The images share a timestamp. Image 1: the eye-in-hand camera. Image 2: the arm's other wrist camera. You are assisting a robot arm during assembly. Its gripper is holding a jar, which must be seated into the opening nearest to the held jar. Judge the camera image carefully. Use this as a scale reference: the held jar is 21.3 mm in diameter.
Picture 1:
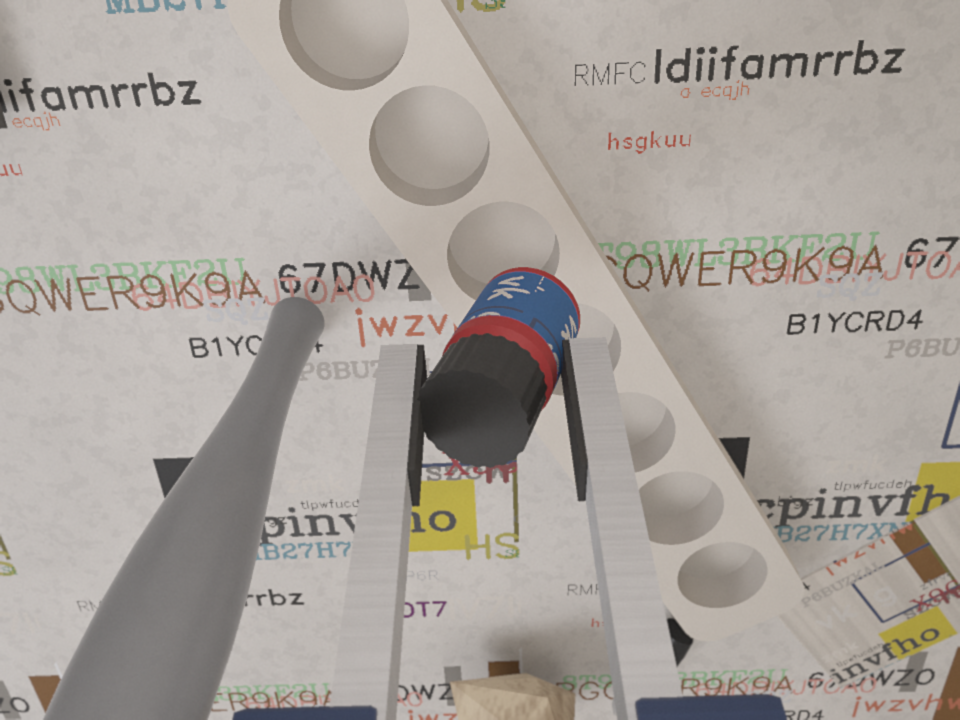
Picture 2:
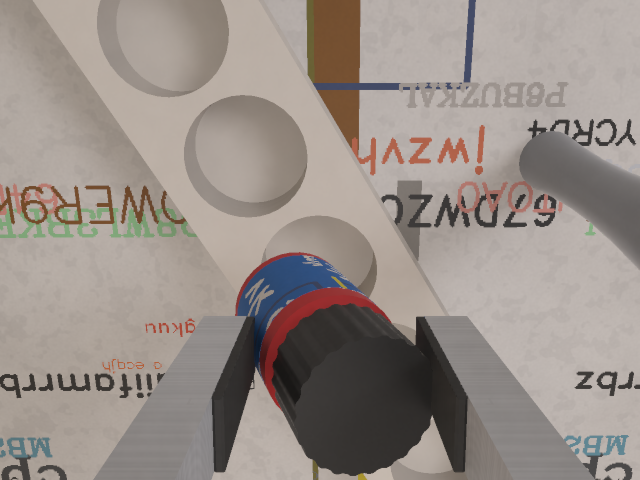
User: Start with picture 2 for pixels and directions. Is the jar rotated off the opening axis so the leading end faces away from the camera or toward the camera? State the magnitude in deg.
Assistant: Away, 5 deg
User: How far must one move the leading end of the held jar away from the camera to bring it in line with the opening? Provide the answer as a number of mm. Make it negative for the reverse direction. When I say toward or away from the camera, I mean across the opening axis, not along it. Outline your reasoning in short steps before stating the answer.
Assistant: Picture 2: leading end at [289, 304], opening at [318, 271]
Picture 1: leading end at [532, 309], opening at [503, 255]
Let g be the gap along the axis, d the offset away from picture 2's camera, and s the offset to the right in picture 2
s ≈ -5.4 mm
In picture 2 it looks 6.3 mm out along the axis: 0.36 g + 0.93 d + 0.05 s = 6.3
In picture 1 it looks 11.4 mm out along the axis: 0.38 g - 0.92 d - 0.11 s = 11.4
Solving: g = 23.5 mm, d = -2.0 mm
Answer: 2.0
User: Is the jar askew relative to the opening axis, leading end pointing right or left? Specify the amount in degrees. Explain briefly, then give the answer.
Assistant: Leading end at [289, 304]
30 mm back along its center line: [344, 375]
If it were straight, that would be at [278, 390]
The difference has a component of 64.4 px right
At about 6.96 px/mm, that's 64.4 / 6.96 = 9.3 mm
Its rear end leans asin(9.3 / 30) = 18° that way, so its leading end points left
Answer: Left, 18 deg
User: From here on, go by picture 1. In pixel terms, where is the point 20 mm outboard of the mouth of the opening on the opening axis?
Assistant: [505, 292]
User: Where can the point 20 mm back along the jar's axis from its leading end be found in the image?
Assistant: [504, 360]
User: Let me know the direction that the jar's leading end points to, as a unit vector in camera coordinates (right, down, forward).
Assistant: [0.31, -0.52, 0.79]
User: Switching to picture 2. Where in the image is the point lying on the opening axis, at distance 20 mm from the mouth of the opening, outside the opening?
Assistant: [317, 309]
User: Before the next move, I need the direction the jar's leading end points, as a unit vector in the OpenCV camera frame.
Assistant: [-0.31, -0.26, 0.91]
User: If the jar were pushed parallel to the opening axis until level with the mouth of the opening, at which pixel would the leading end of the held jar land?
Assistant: [295, 260]
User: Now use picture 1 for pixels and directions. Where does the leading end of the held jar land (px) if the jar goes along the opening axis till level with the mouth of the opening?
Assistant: [526, 265]
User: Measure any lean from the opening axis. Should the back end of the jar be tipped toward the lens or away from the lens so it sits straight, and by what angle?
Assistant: Toward the lens, 2°
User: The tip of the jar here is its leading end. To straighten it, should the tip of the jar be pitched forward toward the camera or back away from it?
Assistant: The tip should be pitched back away from the camera.
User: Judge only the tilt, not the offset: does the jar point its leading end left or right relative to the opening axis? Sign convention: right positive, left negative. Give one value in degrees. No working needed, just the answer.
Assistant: 18
